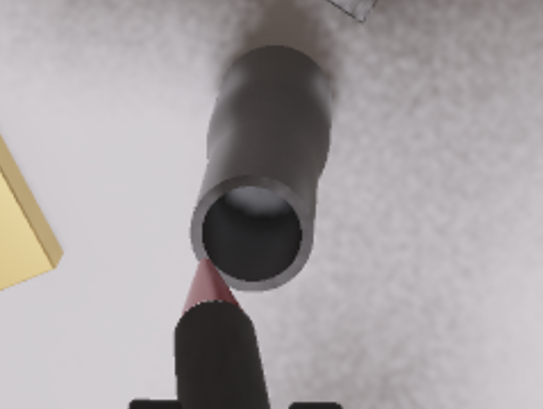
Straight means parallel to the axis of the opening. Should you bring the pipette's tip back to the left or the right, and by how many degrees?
The right, 7°
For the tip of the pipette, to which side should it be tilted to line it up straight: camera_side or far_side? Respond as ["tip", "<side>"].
["tip", "camera_side"]
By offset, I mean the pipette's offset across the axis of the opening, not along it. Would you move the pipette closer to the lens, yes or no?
No
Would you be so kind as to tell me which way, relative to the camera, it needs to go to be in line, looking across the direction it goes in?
Away from the camera
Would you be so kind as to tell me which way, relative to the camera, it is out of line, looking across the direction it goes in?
Toward the camera
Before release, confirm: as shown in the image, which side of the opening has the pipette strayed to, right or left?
Left
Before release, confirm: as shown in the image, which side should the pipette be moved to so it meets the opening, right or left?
Right
